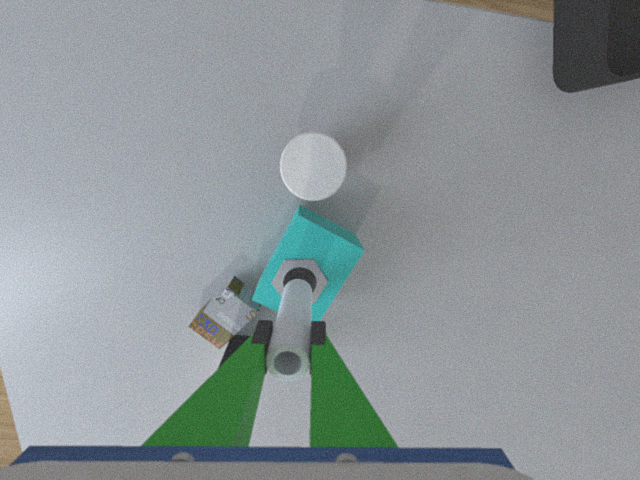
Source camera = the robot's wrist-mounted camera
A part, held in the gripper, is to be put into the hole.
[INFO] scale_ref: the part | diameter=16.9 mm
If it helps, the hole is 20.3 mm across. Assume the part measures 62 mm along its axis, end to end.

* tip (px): (297, 292)
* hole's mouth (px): (300, 282)
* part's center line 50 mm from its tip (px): (290, 343)
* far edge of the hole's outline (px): (299, 297)
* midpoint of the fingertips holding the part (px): (291, 333)
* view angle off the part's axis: 26°
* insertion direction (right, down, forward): [-0.04, -0.30, 0.95]
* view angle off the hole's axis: 26°
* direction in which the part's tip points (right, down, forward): [-0.01, -0.26, 0.97]
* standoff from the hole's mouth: 4 mm
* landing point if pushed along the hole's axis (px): (298, 289)
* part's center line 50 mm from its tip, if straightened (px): (293, 348)
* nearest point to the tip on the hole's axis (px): (299, 285)
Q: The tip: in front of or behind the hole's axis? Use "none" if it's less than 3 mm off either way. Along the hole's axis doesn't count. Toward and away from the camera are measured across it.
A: behind
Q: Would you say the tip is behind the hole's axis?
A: yes
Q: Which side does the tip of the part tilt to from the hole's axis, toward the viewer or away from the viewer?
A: away
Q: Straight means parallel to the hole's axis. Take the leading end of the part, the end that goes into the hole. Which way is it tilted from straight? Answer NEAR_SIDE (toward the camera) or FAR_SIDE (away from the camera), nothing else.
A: FAR_SIDE
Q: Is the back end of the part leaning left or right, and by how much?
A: Left, 2°
